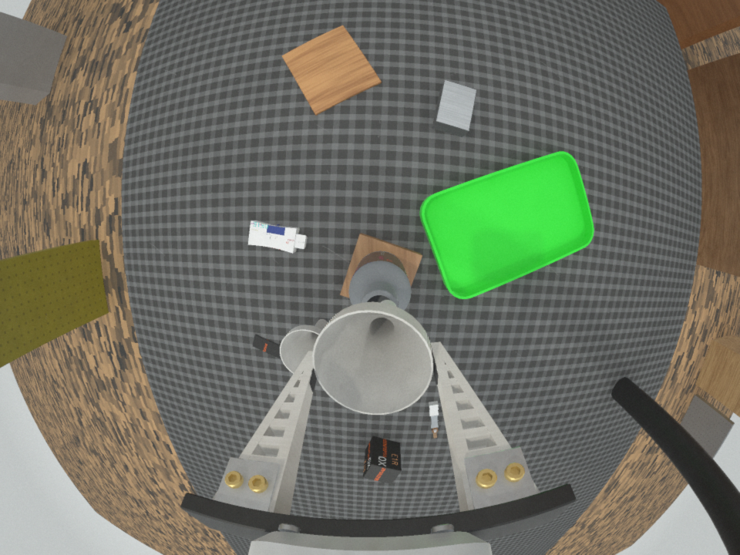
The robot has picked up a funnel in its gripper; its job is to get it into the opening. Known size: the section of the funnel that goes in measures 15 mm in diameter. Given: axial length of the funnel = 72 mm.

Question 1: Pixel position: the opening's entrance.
(379, 308)

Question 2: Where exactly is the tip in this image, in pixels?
(387, 309)

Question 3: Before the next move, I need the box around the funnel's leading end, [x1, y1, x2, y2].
[377, 299, 397, 317]

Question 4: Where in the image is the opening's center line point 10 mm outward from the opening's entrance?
(379, 314)

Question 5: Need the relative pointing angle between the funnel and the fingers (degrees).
14.3

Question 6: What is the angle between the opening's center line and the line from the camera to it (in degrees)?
19.1

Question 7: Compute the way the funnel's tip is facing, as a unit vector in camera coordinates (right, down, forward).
[0.15, -0.21, 0.97]

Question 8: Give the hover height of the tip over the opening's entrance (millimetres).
2.5

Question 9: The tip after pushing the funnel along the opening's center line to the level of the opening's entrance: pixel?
(387, 307)

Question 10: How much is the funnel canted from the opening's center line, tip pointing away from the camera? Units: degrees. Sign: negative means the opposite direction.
0.1

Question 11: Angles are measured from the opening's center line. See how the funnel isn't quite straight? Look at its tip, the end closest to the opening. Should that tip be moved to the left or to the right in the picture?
Left

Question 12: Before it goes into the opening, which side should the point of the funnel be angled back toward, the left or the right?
It should be angled back toward the left.

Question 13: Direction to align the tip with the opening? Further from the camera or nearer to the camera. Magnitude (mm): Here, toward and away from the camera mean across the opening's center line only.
0.8 mm further
